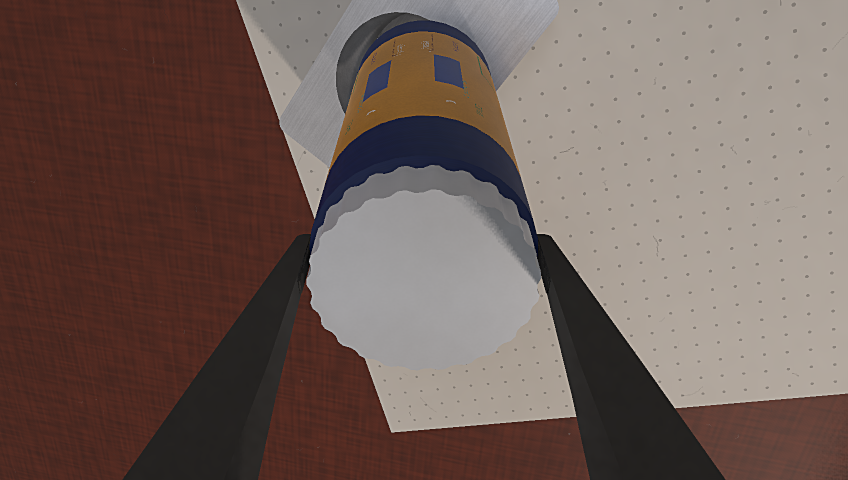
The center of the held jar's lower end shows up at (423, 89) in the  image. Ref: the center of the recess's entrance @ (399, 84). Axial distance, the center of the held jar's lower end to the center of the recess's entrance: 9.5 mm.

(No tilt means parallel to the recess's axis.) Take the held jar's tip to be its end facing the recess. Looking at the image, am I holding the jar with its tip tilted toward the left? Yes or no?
Yes

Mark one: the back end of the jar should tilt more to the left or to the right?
left

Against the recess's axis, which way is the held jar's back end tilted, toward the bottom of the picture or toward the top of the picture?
down

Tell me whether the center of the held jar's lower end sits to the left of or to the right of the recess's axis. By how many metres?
right, 0.014 m

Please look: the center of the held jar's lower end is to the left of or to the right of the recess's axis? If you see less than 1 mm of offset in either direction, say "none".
right
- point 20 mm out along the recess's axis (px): (389, 90)
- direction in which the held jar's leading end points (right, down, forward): [0.00, -0.57, 0.82]
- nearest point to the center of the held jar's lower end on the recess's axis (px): (395, 87)
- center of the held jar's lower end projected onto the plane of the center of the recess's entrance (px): (427, 86)
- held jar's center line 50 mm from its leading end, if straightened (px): (398, 107)
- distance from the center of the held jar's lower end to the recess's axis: 0.014 m
